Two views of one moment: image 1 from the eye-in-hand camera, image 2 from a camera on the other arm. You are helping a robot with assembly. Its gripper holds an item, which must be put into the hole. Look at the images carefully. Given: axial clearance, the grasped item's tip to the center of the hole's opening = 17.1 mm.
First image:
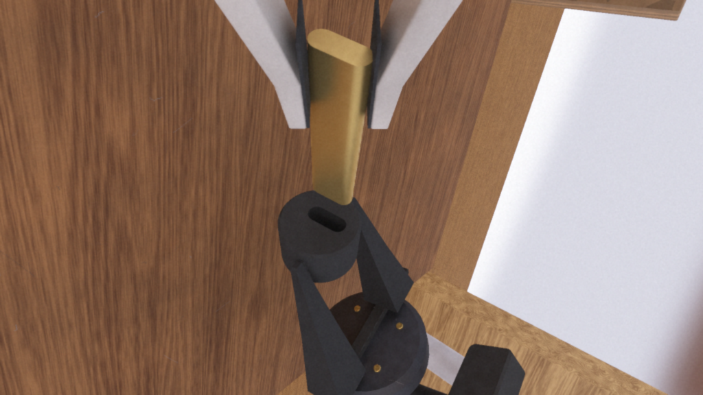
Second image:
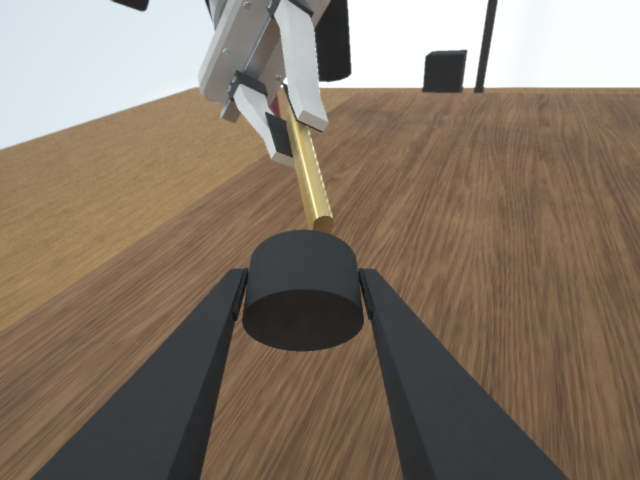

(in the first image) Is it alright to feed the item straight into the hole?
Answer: Not yet. Tilt the item's rear end 11° away from the camera, pivoting on its tip. Turn it 3° clockwise, as seen from its rear end. Shift the item 2.3 mm left and 4.9 mm towards the camera. Then slide it straight in.
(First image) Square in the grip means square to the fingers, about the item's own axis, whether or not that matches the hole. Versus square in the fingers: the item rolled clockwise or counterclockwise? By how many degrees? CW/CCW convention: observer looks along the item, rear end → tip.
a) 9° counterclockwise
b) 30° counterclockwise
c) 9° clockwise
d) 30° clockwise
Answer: d
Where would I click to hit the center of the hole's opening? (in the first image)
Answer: x=327, y=219
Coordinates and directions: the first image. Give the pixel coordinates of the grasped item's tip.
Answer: x=332, y=191
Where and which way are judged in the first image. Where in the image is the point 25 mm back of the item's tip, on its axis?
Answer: x=334, y=164
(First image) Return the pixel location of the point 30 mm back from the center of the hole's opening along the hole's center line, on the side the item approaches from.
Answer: x=328, y=181
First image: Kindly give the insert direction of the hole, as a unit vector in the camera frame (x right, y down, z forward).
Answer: [-0.07, 0.62, 0.78]
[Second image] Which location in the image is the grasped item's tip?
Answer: x=322, y=231
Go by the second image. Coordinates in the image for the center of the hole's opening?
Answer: x=310, y=260
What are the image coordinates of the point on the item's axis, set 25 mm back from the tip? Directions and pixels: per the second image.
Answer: x=312, y=192
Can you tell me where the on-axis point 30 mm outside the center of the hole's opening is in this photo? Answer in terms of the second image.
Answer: x=310, y=211
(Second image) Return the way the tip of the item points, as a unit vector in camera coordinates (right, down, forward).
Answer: [0.18, 0.79, -0.59]
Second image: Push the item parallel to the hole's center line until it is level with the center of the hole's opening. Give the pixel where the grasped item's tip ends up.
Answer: x=323, y=261
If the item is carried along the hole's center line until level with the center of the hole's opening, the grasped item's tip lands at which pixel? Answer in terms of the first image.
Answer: x=331, y=211
